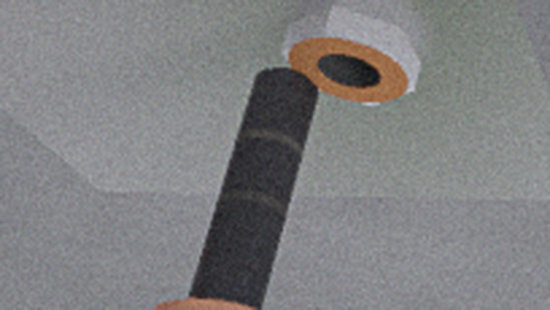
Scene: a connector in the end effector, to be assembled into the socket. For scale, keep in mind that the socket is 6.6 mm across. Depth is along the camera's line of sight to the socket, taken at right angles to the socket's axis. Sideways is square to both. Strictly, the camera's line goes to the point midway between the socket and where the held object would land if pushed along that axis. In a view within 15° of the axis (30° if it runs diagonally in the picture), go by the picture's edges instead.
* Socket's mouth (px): (349, 71)
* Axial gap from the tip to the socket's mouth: 2.1 mm
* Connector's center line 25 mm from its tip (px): (232, 279)
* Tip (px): (289, 79)
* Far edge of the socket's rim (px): (344, 85)
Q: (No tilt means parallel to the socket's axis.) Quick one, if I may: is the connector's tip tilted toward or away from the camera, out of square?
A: Away
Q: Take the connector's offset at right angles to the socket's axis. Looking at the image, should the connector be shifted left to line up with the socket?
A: No
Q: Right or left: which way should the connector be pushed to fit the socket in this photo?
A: It should be pushed to the right.
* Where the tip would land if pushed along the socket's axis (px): (293, 63)
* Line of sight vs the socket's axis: 58 degrees
